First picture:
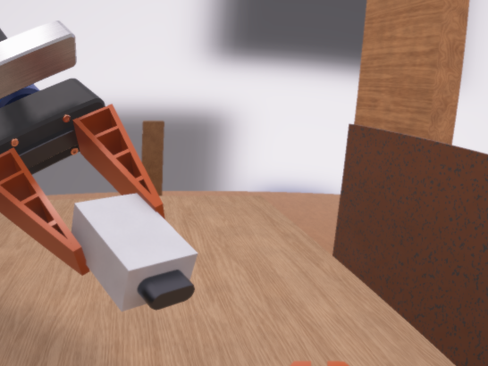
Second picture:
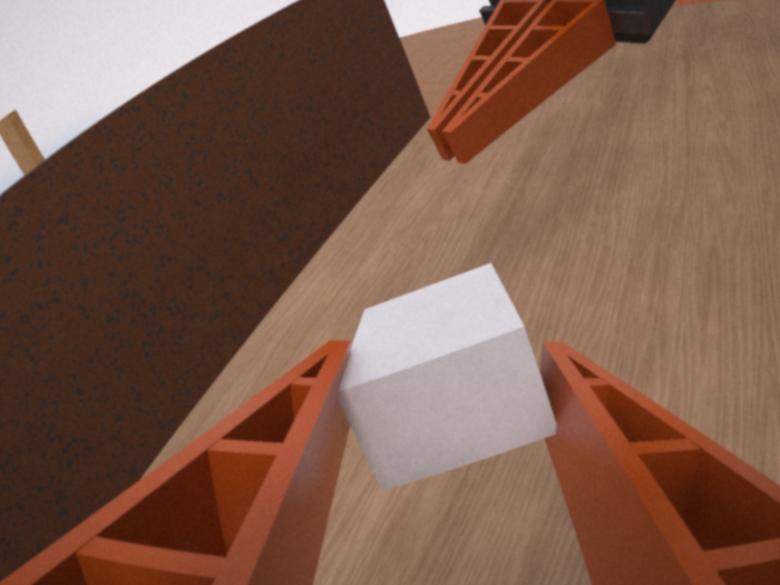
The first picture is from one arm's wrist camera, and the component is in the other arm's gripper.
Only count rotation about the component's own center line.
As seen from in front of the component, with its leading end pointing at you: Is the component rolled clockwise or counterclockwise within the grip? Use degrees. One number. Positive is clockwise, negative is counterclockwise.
21

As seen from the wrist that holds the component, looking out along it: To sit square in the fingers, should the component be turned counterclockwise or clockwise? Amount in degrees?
Clockwise, 21°
